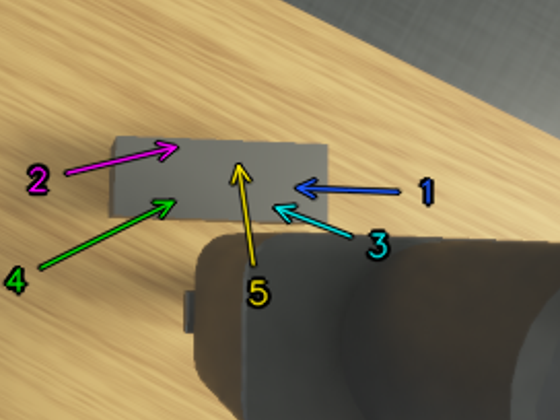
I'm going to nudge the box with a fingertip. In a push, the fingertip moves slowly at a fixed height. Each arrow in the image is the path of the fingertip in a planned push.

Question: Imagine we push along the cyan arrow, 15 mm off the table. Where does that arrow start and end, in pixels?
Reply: From (350, 236) to (276, 207)

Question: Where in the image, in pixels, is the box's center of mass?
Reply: (211, 183)

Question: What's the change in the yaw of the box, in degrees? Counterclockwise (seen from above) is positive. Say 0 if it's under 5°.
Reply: 0
